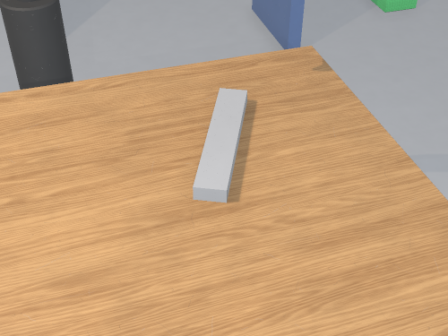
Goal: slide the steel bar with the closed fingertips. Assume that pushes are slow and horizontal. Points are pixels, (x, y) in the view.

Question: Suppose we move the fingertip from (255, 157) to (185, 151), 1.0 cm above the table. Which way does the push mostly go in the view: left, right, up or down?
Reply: left

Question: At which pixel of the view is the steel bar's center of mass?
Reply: (222, 139)

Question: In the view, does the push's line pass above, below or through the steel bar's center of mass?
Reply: Below it

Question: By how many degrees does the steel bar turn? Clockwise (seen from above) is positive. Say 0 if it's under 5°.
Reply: 37
